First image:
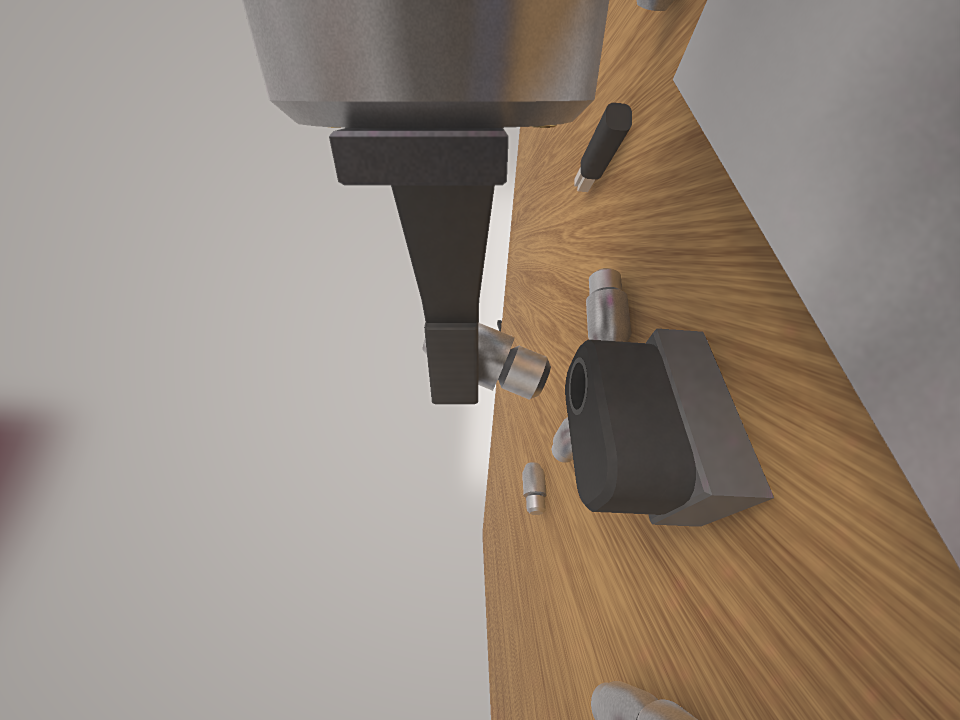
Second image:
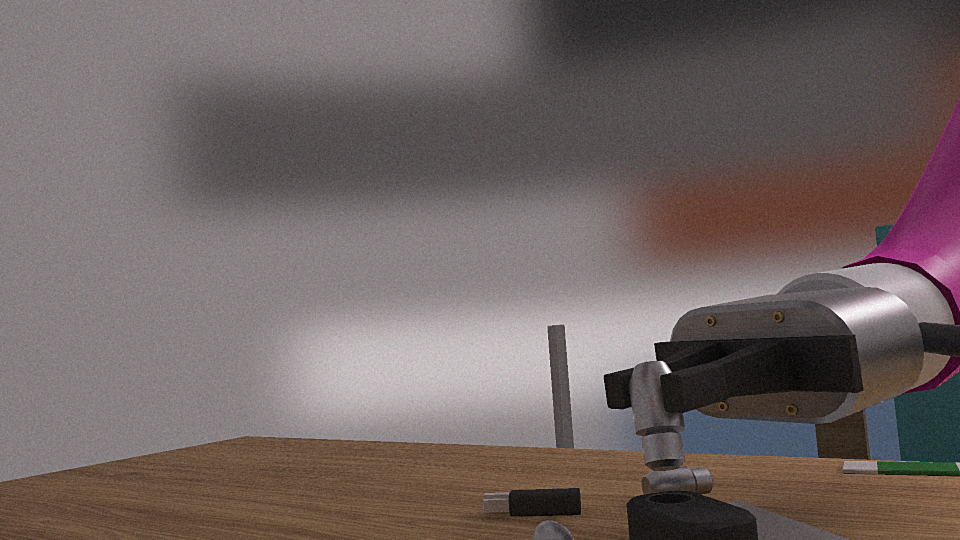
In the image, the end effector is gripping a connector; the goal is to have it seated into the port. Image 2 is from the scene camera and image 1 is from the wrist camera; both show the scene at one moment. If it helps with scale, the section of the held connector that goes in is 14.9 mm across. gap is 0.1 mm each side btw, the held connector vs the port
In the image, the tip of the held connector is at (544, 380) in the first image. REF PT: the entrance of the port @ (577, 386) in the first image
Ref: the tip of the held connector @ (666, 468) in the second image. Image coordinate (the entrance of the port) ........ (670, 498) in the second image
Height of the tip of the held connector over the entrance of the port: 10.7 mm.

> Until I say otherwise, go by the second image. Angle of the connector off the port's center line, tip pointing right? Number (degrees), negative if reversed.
4
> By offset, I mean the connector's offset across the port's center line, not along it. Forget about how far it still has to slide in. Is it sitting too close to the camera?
No
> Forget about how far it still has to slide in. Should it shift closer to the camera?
Yes
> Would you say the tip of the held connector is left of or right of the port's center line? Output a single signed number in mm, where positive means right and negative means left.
-0.6
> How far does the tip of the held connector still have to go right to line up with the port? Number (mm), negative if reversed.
0.6
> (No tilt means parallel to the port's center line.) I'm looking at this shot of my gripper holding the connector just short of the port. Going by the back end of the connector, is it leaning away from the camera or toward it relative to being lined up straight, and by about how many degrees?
Away from the camera, 19°
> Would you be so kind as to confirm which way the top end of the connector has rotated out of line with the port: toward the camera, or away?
Away
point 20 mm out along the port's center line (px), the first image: (515, 382)
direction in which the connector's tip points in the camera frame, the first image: [0.92, 0.38, -0.05]
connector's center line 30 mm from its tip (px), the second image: (653, 389)
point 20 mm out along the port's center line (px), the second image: (665, 443)
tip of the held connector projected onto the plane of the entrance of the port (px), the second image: (668, 498)
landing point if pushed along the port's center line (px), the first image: (577, 382)
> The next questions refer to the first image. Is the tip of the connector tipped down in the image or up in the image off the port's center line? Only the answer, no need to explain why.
down
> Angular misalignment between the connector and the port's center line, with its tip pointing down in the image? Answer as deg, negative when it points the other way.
19
